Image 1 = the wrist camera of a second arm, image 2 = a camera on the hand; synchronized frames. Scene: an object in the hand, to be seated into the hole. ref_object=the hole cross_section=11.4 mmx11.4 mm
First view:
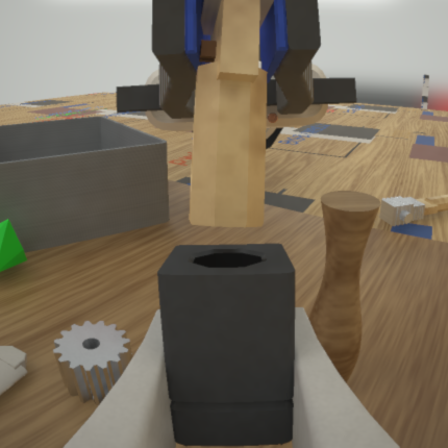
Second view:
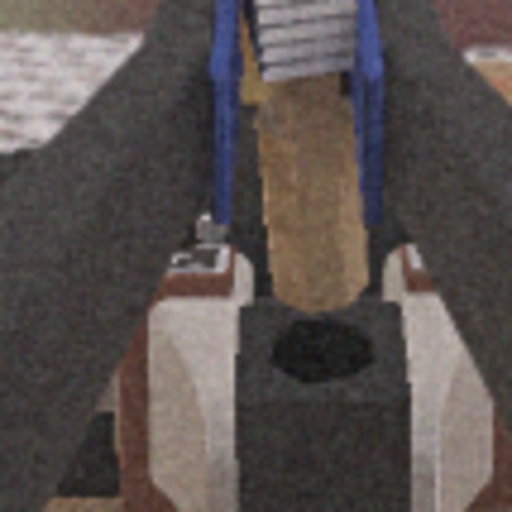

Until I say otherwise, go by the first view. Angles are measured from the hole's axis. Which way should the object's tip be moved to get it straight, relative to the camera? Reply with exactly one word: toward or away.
away
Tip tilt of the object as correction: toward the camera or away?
As correction, the tip should be tilted 7° away from the camera.
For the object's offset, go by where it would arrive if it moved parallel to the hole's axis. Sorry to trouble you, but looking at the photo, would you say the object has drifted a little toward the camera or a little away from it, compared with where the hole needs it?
toward
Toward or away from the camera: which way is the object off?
Toward the camera
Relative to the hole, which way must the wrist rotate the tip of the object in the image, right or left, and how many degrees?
Right, 3 degrees
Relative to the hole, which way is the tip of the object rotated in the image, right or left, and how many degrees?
Left, 3 degrees
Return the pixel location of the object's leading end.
[225, 225]
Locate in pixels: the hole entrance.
[227, 257]
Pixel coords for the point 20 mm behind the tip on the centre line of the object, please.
[229, 98]
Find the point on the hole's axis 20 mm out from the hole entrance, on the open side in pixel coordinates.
[224, 137]
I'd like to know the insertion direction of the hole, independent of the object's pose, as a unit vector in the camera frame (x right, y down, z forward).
[0.02, 1.00, -0.06]
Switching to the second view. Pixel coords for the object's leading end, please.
[320, 282]
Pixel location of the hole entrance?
[321, 349]
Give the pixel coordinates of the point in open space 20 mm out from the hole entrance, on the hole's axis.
[318, 199]
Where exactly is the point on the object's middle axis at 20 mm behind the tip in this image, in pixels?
[308, 143]
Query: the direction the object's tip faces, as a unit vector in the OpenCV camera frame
[0.07, 0.89, 0.45]
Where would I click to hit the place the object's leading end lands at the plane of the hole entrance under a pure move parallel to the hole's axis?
[320, 327]
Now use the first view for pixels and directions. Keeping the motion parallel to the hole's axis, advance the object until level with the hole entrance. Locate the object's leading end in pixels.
[226, 264]
